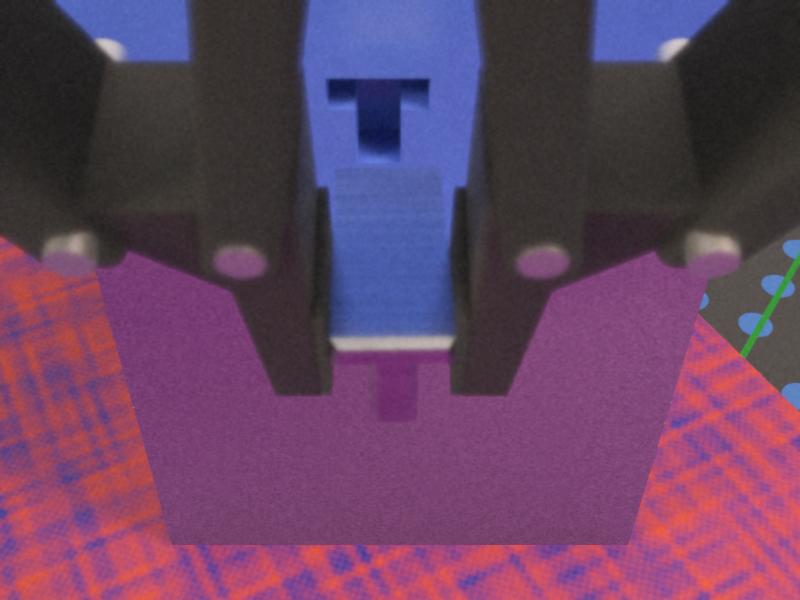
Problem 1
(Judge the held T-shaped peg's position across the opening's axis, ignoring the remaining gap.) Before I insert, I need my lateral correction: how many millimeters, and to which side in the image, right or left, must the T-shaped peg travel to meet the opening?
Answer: 1 mm, left
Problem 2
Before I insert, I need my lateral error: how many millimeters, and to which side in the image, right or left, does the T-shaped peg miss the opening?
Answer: 1 mm, right
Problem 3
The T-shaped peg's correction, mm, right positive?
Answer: -1 mm
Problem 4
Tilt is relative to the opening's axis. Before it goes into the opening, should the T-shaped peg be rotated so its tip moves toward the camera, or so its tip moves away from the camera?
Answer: It should be rotated so its tip moves toward the camera.
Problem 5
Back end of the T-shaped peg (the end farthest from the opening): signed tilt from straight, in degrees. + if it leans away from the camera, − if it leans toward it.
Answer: -2.6°
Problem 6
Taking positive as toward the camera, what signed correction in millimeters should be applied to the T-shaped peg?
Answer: +3 mm
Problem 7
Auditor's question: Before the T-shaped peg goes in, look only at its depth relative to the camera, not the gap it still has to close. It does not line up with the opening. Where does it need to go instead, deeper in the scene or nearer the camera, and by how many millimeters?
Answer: Nearer the camera, 3 mm
